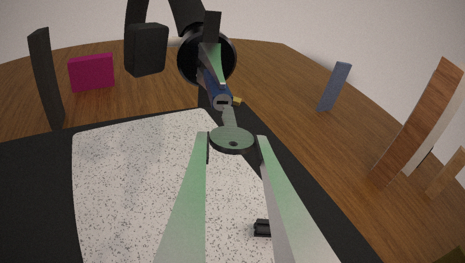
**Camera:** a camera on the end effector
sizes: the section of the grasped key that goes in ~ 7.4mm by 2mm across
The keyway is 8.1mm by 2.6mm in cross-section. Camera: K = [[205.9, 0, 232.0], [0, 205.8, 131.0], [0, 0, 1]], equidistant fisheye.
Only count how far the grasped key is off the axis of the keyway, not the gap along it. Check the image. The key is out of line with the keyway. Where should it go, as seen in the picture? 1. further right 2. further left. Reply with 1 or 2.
2
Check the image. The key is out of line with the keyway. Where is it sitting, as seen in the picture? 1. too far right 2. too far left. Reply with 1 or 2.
1
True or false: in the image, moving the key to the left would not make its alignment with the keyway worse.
True
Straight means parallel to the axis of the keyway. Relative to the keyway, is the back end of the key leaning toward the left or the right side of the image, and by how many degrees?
Toward the left side, 5 degrees
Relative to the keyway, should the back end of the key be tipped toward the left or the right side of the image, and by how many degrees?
Toward the right side, 5 degrees
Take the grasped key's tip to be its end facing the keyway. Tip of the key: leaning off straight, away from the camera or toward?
Away
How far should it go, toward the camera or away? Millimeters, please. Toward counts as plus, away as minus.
-3 mm
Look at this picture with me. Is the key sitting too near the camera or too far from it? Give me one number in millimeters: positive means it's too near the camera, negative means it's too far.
+3 mm
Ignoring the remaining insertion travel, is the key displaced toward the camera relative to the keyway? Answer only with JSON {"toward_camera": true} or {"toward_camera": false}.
{"toward_camera": true}
